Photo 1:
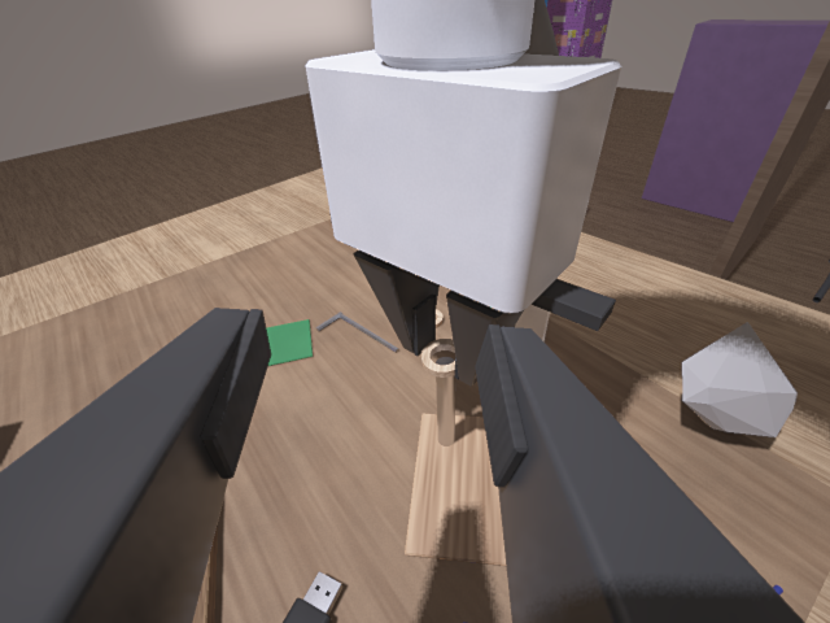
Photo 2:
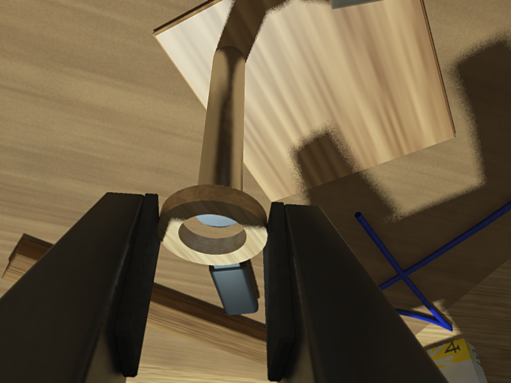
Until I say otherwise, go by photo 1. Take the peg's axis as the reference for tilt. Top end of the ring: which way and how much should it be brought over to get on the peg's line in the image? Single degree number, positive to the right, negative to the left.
3°
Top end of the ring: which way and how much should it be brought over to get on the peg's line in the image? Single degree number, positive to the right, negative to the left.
3°
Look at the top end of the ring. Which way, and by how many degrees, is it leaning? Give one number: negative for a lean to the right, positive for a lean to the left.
+3°
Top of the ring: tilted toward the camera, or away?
Toward
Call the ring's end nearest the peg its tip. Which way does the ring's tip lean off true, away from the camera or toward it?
Away
